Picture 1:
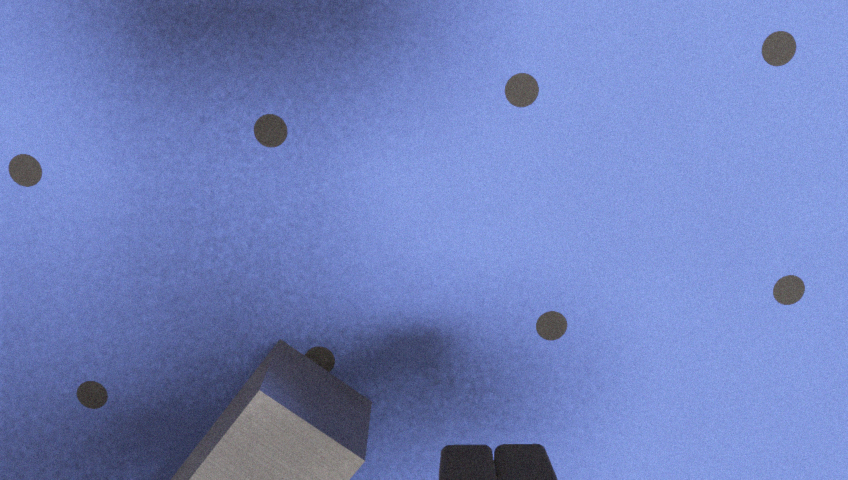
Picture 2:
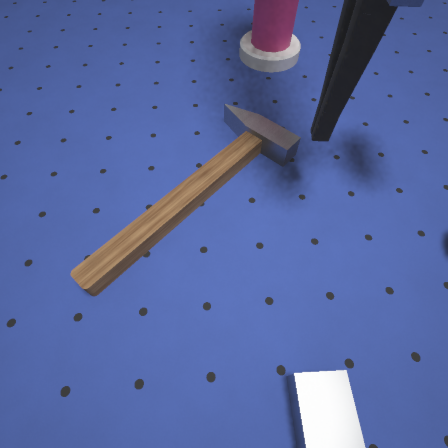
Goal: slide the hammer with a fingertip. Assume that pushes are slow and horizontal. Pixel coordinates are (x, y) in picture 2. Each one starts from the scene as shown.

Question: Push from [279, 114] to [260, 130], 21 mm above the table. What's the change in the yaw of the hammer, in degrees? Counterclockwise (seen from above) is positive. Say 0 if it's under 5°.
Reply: 0

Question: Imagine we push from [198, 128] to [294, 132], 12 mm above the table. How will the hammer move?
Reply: It slides, and turns clockwise by about 55° (seen from above).

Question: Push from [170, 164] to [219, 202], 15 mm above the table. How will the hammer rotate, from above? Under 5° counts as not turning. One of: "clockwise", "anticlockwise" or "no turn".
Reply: anticlockwise

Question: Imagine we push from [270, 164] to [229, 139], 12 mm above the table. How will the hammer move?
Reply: It slides, and turns clockwise by about 40° (seen from above).

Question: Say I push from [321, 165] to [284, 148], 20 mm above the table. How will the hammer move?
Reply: It slides along with almost no turn.

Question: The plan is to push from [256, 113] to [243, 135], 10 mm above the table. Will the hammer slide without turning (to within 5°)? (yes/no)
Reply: no

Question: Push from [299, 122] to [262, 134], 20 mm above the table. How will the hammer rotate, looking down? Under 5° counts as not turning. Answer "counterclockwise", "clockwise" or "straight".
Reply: straight

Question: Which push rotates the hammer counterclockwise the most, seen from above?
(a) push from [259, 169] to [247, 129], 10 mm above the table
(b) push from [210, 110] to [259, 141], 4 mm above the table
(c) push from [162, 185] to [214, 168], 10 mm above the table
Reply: (c)
